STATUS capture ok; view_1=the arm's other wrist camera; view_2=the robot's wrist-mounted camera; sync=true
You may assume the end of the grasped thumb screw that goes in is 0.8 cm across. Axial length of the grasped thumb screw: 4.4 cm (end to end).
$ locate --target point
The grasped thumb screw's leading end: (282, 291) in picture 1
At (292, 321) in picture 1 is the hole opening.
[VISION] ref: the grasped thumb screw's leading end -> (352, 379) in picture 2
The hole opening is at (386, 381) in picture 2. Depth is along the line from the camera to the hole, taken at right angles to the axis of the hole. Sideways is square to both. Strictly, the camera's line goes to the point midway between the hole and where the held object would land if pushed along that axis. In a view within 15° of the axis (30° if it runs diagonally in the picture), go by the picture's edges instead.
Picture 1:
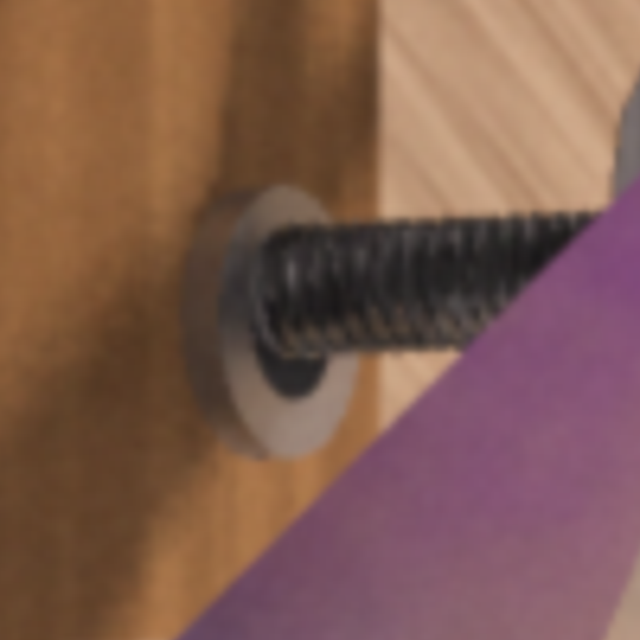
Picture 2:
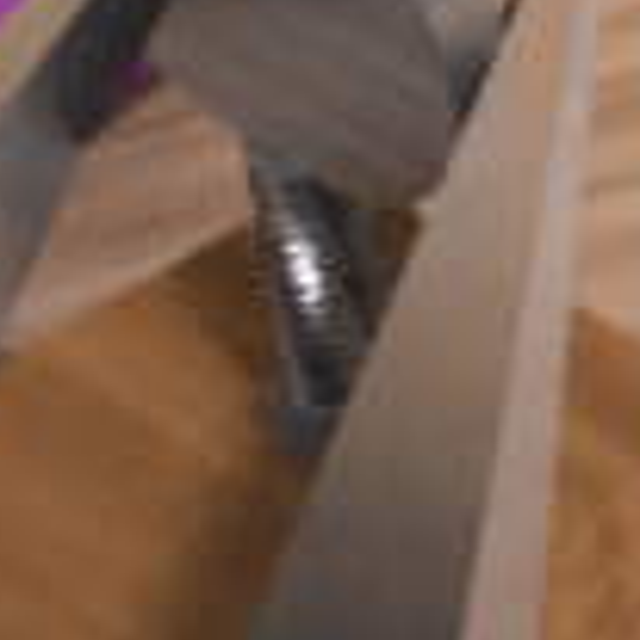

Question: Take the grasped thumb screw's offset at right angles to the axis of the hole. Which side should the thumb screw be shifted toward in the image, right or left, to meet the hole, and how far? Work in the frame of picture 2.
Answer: Right, 2 mm
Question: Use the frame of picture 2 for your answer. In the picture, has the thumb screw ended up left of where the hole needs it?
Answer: Yes
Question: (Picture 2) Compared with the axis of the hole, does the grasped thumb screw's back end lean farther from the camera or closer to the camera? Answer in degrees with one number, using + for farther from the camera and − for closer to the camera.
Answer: 0
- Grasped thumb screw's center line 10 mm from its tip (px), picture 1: (457, 283)
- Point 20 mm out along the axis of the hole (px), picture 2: (345, 139)
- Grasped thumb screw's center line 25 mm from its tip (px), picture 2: (297, 72)
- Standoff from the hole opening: 0.0 cm
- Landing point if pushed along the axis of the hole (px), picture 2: (352, 381)
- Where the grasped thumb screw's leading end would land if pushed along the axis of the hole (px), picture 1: (280, 291)
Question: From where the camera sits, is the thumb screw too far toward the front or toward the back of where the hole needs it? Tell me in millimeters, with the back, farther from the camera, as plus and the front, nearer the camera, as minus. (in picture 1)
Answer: -1 mm
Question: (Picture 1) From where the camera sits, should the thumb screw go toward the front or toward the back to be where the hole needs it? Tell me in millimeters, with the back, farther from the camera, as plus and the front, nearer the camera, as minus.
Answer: +1 mm
